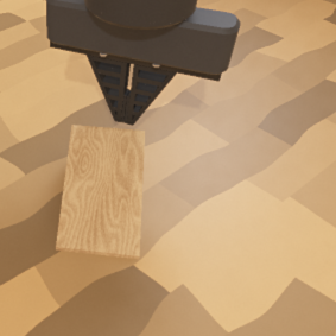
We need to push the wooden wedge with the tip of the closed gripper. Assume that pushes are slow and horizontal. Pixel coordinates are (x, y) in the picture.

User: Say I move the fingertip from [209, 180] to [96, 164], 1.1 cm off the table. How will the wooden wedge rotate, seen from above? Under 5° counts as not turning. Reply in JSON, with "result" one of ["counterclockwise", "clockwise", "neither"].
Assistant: {"result": "counterclockwise"}
